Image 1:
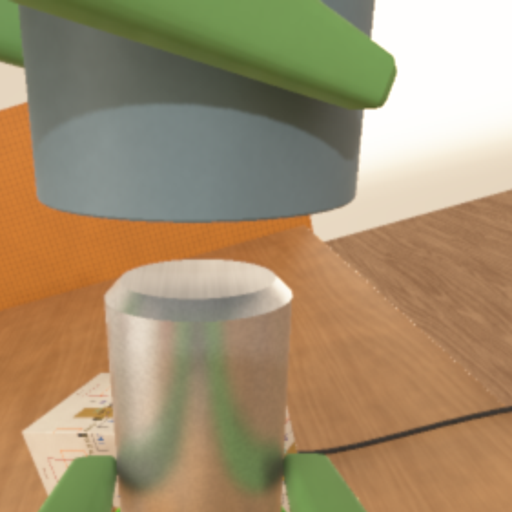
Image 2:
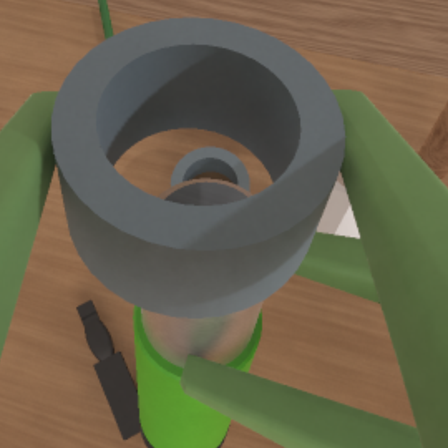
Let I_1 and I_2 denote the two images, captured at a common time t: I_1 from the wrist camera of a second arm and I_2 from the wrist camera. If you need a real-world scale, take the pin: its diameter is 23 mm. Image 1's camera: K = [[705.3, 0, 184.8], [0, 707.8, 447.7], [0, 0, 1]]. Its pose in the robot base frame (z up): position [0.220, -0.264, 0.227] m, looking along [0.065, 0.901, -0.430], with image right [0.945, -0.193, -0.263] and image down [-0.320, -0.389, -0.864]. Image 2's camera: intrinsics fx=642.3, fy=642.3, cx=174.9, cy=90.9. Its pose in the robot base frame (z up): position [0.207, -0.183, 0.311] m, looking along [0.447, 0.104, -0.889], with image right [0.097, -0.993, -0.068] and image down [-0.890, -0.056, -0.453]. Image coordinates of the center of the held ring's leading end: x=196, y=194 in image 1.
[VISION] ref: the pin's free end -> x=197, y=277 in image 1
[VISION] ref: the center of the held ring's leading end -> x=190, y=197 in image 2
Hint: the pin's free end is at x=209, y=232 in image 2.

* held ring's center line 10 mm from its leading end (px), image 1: x=196, y=101
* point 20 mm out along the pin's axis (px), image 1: x=195, y=93
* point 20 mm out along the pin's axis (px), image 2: x=219, y=163
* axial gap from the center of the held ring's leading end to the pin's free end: 9.1 mm
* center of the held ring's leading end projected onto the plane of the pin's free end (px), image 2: x=188, y=226
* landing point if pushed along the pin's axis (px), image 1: x=196, y=270
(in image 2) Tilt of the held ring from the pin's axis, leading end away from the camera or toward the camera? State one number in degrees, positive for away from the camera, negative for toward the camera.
-1
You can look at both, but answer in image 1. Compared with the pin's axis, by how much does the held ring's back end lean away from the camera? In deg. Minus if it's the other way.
0
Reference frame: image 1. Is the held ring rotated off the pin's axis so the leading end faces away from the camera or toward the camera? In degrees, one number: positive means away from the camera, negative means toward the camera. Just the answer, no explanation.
0
